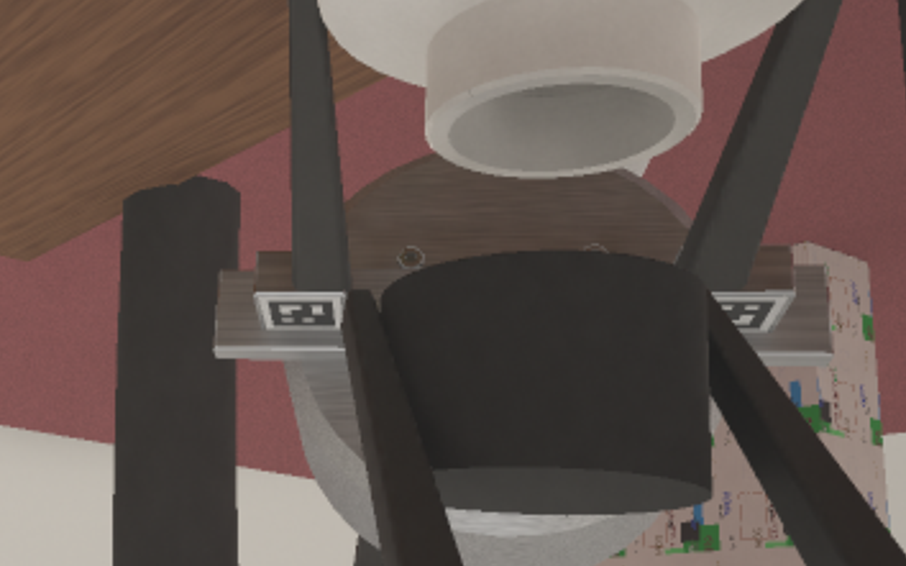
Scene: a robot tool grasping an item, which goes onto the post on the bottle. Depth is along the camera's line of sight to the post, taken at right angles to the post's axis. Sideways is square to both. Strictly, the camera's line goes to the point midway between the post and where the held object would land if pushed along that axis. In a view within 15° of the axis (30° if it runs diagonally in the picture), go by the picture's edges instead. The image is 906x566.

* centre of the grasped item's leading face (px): [536, 297]
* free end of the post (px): [558, 130]
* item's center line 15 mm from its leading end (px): [536, 428]
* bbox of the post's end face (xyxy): [431, 74, 695, 177]
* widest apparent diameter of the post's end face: 266 px
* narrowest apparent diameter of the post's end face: 101 px
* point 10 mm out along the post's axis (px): [558, 212]
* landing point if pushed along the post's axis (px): [537, 130]
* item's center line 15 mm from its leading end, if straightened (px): [535, 428]
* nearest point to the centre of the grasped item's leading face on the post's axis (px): [558, 298]
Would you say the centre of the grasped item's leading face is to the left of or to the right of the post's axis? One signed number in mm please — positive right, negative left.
-2.2
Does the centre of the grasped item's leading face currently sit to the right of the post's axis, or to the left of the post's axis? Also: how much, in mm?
2.2 mm left
